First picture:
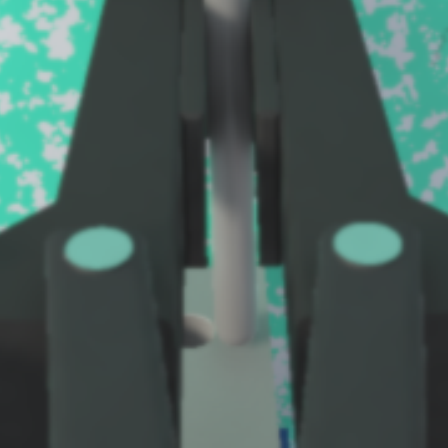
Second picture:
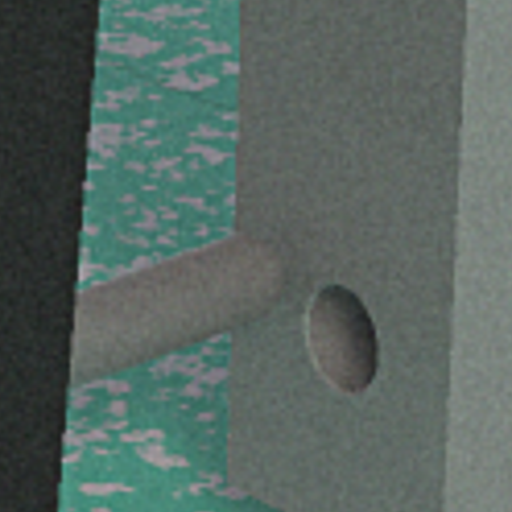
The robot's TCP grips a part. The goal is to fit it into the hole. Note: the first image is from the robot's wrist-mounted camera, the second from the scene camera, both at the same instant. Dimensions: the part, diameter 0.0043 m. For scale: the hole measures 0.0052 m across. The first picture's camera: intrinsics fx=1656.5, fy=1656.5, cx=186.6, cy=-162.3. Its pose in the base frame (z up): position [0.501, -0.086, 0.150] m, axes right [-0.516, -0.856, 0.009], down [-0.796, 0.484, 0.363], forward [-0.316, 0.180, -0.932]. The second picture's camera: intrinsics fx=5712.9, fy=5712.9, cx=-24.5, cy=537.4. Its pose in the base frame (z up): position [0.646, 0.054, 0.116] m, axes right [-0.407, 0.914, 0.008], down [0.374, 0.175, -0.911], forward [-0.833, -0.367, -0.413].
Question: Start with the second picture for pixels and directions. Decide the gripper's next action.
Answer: Tilt the part's rear end 4° toward the top of the picture, pivoting on its tip. Move the part 4.2 mm toward the bottom of the picture and 3.2 mm to the near side. Then slide it straight in.
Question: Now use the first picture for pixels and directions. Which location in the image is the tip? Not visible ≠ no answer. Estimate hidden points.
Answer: (236, 342)
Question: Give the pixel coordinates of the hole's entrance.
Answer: (188, 331)
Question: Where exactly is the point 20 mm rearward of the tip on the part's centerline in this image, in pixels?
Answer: (231, 161)
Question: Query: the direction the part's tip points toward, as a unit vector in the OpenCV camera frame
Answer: [0.03, 0.96, 0.29]
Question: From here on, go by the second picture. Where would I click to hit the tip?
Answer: (275, 266)
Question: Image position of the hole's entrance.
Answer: (340, 339)
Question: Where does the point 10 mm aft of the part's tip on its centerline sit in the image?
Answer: (110, 327)
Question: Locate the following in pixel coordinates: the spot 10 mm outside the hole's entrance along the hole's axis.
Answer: (175, 387)
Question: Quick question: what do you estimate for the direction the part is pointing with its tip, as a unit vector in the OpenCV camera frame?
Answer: [0.80, -0.31, 0.52]
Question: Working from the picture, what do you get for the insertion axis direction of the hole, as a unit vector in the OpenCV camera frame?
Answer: [0.80, -0.24, 0.55]
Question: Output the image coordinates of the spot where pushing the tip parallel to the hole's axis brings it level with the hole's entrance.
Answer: (278, 266)
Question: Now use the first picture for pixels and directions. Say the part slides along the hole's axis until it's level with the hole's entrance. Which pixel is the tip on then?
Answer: (236, 343)
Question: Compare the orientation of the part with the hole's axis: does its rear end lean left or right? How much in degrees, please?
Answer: 0°
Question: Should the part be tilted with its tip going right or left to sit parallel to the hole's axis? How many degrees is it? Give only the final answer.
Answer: 0°
